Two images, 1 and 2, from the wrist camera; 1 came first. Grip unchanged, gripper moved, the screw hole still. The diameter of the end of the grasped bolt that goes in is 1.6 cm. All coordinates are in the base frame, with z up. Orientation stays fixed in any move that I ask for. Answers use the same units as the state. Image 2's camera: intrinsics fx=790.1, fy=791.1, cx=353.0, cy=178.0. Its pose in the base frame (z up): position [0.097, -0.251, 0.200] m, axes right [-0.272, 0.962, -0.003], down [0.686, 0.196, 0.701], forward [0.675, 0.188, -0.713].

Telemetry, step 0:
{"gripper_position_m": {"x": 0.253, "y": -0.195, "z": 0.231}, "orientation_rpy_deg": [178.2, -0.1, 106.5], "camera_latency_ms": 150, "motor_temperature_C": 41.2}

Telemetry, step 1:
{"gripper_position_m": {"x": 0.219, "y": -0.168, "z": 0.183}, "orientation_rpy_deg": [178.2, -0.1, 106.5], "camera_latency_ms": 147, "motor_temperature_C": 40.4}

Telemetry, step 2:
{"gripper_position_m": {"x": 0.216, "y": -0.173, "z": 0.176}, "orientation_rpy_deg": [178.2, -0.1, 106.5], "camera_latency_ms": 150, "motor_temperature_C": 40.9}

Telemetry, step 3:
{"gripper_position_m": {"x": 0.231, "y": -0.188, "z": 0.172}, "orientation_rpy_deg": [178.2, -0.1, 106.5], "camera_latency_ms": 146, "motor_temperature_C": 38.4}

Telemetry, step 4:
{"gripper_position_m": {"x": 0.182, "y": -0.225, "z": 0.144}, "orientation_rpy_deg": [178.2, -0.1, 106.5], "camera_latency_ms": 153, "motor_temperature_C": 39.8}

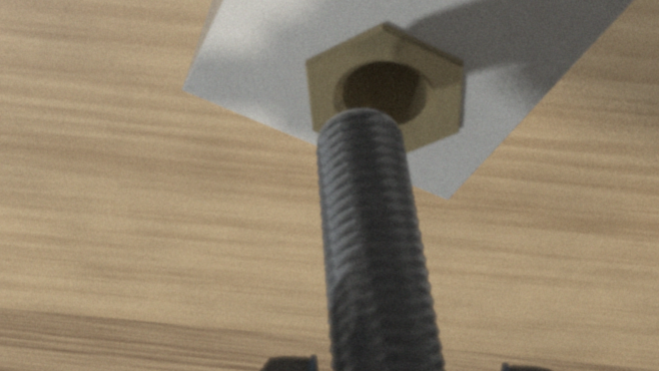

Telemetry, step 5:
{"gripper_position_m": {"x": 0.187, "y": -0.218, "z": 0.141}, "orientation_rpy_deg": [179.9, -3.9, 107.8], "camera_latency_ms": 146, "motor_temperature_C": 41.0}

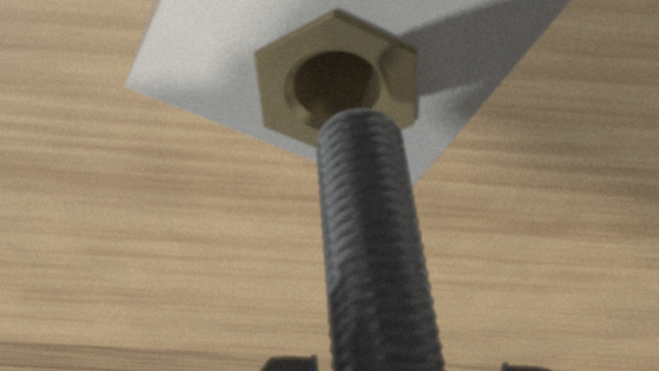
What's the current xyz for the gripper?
{"x": 0.187, "y": -0.218, "z": 0.141}
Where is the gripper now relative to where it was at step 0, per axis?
{"x": -0.066, "y": -0.023, "z": -0.090}
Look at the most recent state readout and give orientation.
[179.9, -3.9, 107.8]
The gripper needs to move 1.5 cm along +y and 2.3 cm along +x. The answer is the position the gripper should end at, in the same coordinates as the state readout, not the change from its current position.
{"x": 0.210, "y": -0.203, "z": 0.141}
